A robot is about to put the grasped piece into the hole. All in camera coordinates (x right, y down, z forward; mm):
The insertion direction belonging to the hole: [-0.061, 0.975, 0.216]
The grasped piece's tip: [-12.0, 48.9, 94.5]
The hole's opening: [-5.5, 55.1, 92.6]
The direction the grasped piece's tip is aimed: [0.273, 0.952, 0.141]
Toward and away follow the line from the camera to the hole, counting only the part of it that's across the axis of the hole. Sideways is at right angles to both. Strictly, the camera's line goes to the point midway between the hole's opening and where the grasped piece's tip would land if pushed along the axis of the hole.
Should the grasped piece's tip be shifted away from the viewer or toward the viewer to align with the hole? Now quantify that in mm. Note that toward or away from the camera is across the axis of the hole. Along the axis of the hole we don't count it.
Toward, 3.6 mm

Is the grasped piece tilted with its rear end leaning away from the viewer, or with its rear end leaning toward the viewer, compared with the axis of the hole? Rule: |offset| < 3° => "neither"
Away

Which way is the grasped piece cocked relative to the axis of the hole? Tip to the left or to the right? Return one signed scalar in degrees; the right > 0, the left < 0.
19

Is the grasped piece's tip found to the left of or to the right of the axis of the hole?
Left
